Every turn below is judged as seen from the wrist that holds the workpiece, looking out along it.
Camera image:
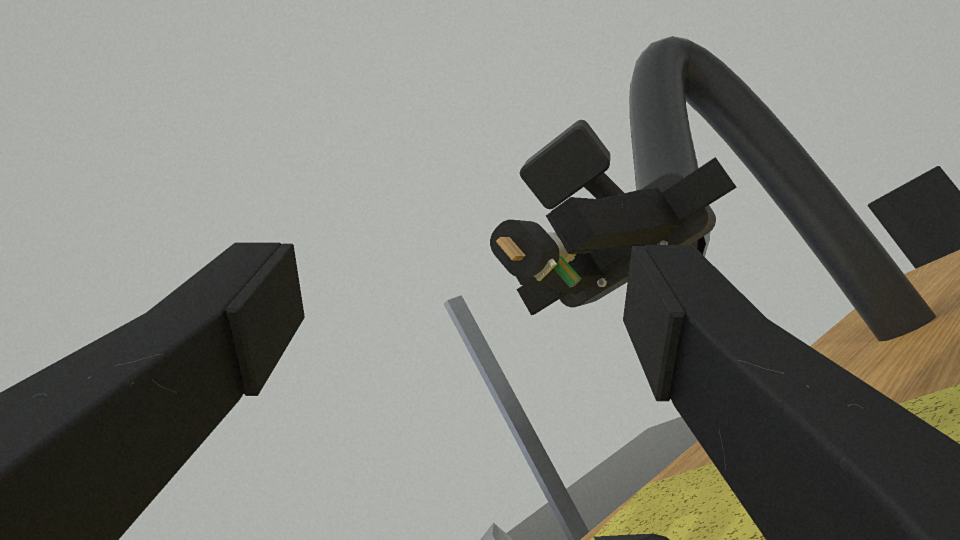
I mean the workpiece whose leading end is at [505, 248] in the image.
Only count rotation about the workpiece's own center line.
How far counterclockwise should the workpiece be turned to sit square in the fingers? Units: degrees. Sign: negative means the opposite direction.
11
